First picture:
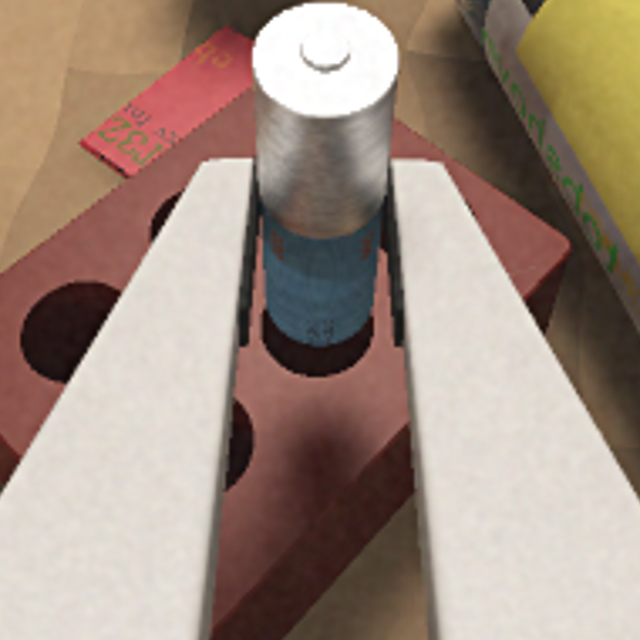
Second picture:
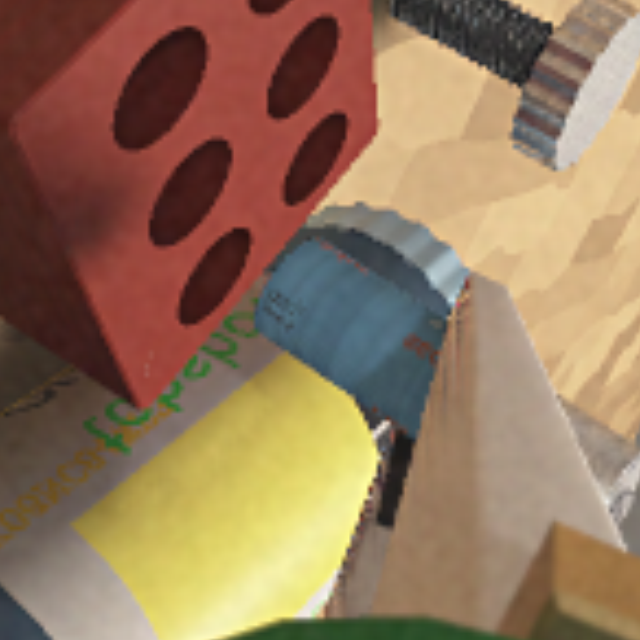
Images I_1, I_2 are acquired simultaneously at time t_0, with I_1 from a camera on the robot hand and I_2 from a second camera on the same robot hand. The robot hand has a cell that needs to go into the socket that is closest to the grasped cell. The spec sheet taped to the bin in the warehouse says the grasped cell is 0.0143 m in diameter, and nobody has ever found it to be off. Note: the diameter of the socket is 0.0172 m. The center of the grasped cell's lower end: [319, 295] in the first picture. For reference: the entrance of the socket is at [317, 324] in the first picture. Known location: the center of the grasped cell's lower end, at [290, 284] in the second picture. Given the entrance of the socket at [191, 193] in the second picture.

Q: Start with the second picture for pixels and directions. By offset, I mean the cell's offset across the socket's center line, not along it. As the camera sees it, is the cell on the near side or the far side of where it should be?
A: the near side
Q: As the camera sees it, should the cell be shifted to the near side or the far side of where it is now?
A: the far side
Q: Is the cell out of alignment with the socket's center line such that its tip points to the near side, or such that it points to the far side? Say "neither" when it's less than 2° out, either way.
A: Far side
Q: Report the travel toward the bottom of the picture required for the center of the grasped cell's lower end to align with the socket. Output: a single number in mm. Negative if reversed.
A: -3.4
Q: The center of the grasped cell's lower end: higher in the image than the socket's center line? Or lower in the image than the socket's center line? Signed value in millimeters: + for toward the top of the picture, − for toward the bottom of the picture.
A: -3.4
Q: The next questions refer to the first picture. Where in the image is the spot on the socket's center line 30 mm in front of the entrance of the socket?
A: [318, 206]
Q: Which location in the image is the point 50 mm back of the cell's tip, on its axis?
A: [325, 55]
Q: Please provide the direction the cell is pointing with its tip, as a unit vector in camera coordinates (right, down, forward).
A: [-0.02, 0.63, 0.78]
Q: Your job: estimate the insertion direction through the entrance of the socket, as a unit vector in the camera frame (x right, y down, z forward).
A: [-0.01, 0.69, 0.73]
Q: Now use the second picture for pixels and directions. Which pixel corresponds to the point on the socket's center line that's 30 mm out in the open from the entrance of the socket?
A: [372, 303]
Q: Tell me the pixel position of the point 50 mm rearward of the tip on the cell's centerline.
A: [615, 504]
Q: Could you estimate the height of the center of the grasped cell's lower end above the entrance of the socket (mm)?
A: 21.6 mm
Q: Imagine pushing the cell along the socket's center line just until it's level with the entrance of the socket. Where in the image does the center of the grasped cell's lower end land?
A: [157, 202]
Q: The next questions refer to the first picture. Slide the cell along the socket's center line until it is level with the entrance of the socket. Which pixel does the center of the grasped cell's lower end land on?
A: [318, 374]
